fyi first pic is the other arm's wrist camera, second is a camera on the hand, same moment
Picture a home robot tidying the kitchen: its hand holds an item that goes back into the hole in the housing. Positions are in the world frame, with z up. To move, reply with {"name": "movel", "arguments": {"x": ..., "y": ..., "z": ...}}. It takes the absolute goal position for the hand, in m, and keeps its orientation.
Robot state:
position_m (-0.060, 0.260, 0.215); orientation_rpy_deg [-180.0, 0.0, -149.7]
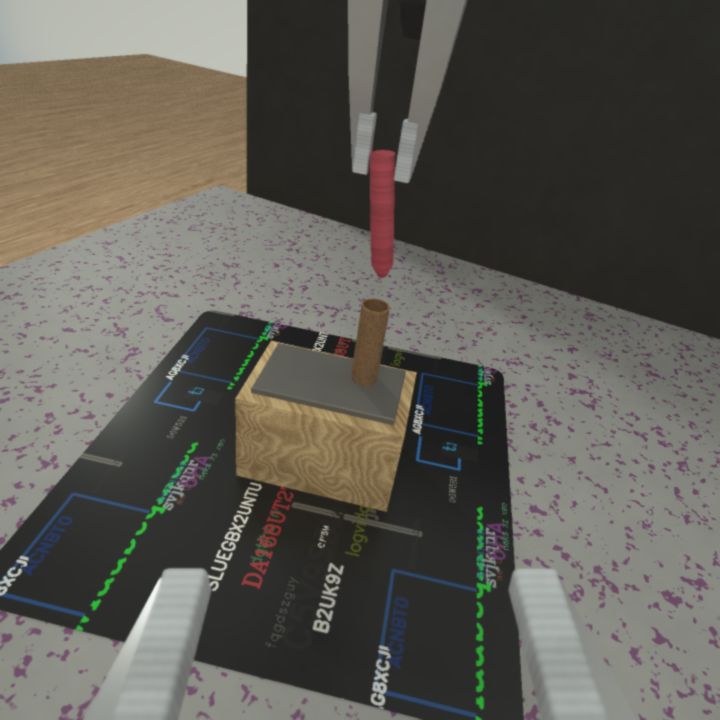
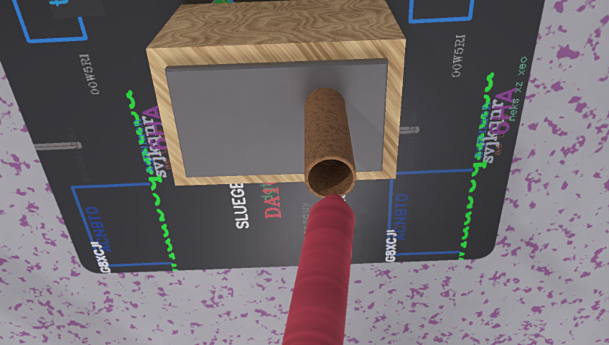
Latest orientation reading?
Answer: [-180.0, 0.0, -149.7]
